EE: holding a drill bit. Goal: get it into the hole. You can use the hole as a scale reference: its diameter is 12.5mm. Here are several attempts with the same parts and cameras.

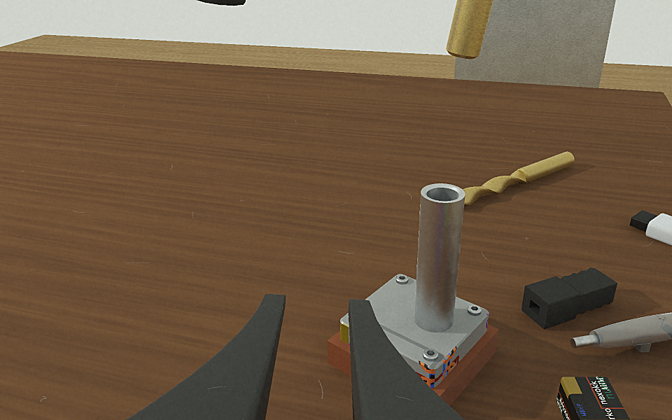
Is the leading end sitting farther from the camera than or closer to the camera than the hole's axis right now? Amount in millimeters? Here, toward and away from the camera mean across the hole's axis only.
farther, 5 mm
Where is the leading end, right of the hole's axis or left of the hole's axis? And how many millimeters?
right, 3 mm
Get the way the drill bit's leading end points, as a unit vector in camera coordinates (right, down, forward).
[-0.14, 0.87, 0.47]

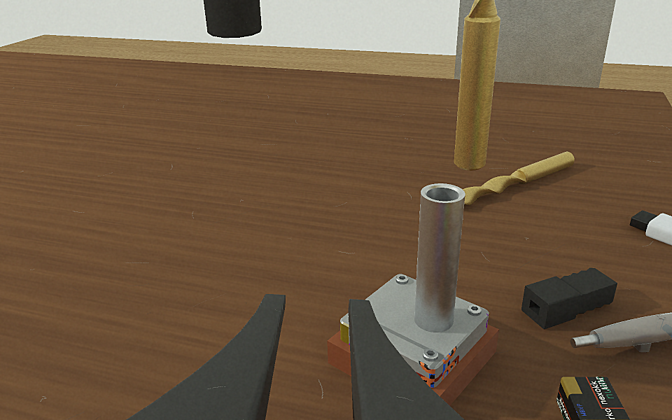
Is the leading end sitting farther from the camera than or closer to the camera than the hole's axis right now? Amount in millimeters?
farther, 4 mm
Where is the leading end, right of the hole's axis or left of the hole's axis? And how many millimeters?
right, 9 mm
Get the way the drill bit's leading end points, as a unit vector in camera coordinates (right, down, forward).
[0.03, 0.87, 0.50]

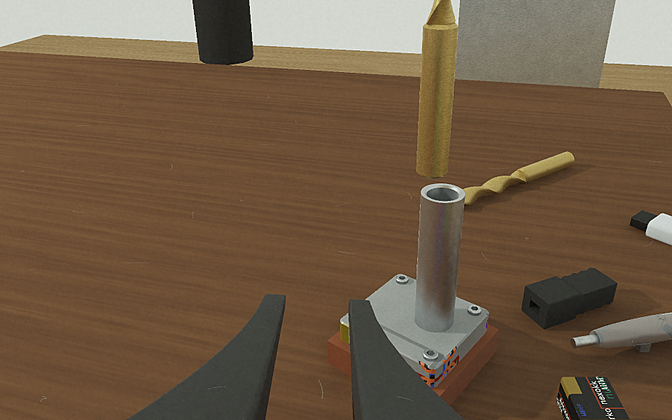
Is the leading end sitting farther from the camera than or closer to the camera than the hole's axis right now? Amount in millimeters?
closer, 1 mm
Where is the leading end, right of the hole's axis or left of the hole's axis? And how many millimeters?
left, 5 mm
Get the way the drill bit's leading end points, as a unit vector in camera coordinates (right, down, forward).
[0.02, 0.88, 0.47]

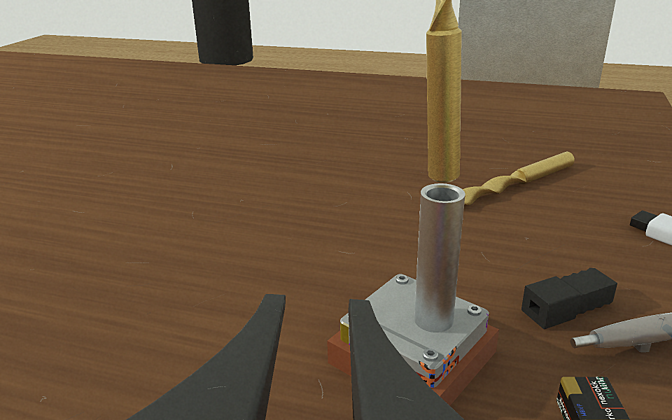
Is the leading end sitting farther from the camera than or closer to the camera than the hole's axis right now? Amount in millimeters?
0 mm
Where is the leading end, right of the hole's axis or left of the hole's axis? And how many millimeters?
0 mm
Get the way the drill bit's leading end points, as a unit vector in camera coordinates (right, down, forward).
[0.09, 0.88, 0.47]

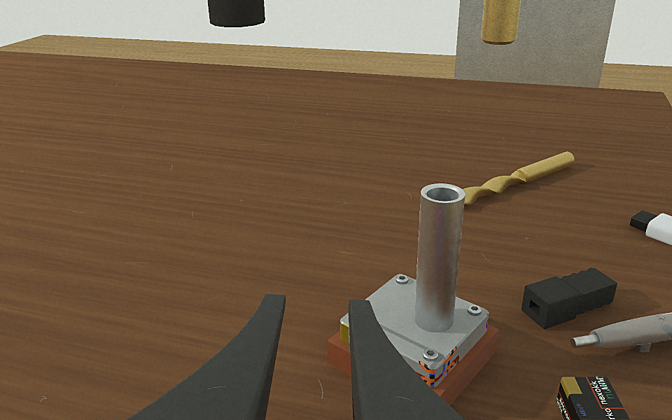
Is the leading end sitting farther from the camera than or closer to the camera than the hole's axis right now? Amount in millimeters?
farther, 4 mm
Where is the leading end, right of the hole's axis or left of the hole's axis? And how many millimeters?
right, 15 mm
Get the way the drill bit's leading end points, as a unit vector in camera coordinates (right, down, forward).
[0.02, 0.88, 0.47]

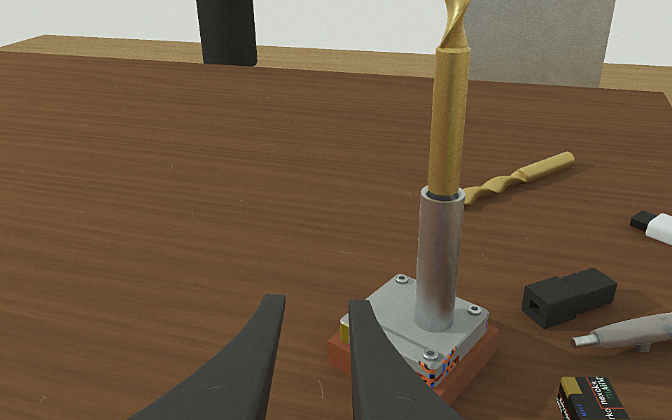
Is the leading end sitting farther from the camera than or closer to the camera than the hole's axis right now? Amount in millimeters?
0 mm
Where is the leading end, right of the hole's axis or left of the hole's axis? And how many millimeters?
0 mm
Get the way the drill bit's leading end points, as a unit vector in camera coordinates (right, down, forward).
[0.02, 0.88, 0.47]

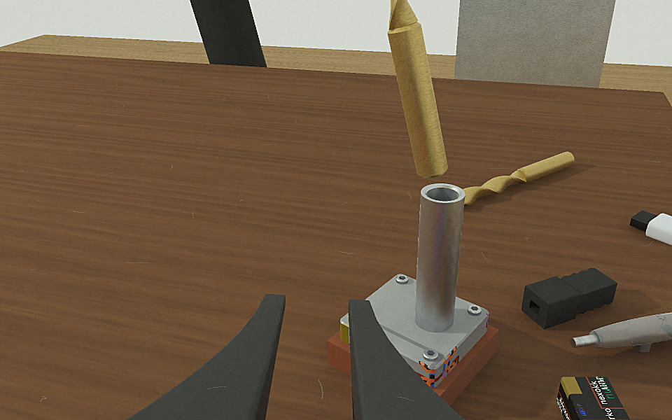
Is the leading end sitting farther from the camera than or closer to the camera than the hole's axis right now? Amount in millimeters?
closer, 1 mm
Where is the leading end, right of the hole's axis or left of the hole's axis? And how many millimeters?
left, 4 mm
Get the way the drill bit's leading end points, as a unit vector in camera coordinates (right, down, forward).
[0.25, 0.89, 0.39]

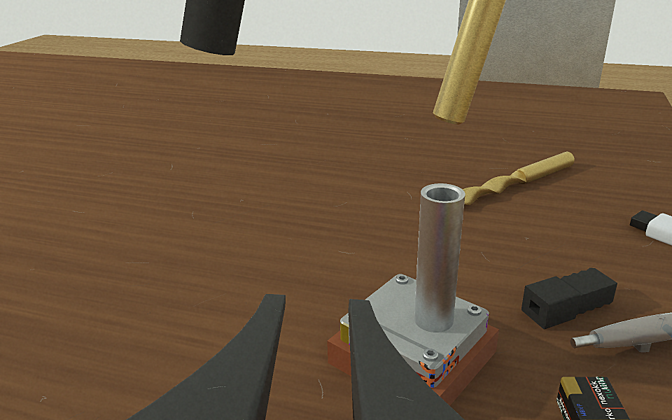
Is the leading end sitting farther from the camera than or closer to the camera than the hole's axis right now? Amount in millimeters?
0 mm
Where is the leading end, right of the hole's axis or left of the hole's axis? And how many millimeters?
0 mm
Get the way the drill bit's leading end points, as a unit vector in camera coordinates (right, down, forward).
[-0.24, 0.90, 0.37]
